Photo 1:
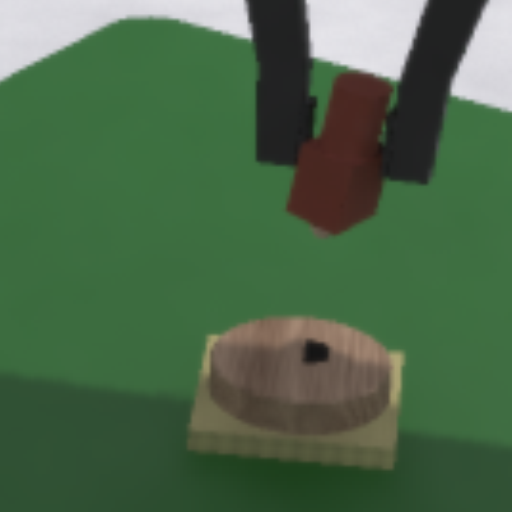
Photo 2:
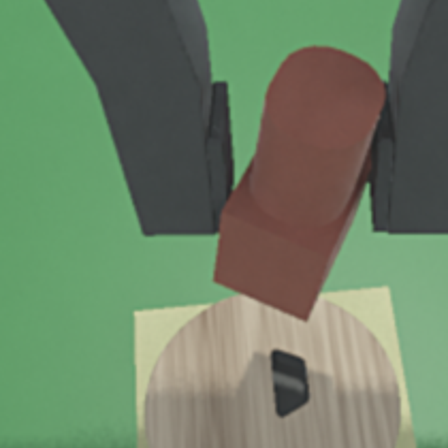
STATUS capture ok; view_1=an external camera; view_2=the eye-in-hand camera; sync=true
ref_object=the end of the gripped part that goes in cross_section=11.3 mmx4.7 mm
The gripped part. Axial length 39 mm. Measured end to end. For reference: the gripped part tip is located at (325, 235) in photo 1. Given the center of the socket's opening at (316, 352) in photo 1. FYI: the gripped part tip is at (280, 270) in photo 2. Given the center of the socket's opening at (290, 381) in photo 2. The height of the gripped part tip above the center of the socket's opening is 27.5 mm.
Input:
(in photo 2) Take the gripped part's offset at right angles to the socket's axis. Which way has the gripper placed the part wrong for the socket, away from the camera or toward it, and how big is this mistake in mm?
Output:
Away from the camera, 6.3 mm.

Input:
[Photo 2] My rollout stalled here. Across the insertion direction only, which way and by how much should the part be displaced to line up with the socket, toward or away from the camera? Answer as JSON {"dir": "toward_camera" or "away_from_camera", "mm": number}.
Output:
{"dir": "toward_camera", "mm": 6.3}

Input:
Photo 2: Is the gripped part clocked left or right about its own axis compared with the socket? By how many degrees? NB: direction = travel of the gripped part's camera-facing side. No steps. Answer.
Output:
Left, 28°

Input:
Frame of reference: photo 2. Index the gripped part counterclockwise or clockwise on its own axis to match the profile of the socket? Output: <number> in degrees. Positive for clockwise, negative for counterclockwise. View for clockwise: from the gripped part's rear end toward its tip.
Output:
-28

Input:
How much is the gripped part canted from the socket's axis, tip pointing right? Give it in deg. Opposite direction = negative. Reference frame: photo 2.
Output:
-9

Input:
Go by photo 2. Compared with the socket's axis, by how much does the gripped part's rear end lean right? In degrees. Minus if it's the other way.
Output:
9

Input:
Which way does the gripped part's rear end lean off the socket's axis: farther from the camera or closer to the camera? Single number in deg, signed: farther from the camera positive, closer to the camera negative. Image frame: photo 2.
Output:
0
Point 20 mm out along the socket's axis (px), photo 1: (322, 276)
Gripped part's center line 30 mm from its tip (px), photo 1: (354, 119)
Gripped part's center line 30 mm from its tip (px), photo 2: (313, 144)
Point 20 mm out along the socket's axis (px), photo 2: (288, 331)
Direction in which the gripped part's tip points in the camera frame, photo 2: [-0.17, 0.48, 0.86]
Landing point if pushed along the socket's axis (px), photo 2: (284, 347)
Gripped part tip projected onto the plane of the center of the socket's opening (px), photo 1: (316, 339)
